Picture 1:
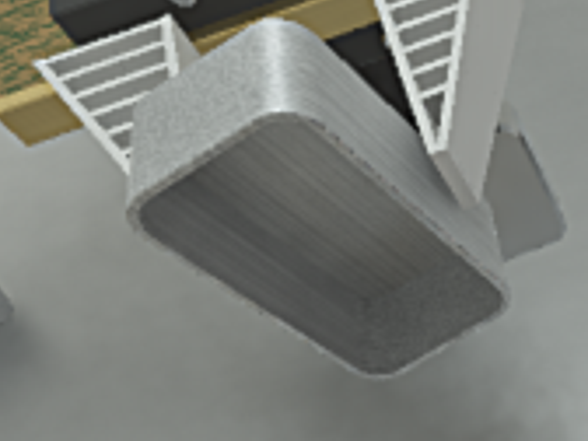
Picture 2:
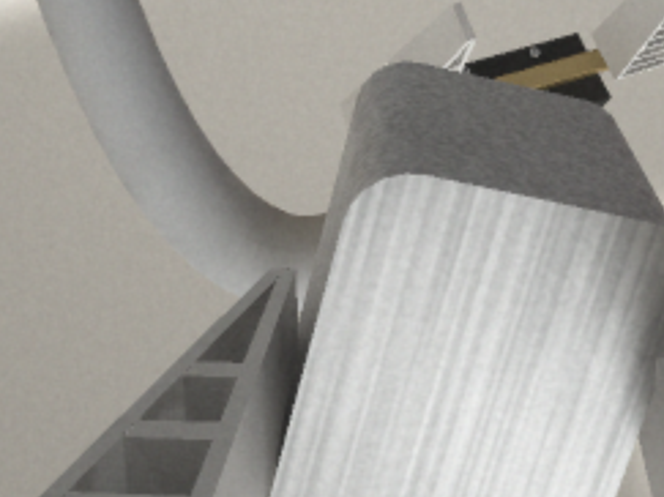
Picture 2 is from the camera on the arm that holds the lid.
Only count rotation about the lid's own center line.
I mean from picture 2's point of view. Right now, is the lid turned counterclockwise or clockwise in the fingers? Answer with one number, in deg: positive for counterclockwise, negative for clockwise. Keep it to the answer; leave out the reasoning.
-15

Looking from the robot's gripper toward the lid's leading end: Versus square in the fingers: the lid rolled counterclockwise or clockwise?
clockwise

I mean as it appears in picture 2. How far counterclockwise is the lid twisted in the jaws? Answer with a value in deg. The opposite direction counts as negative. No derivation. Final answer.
-15

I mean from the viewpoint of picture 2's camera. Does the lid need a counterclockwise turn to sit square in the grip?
yes

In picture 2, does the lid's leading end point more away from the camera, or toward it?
away
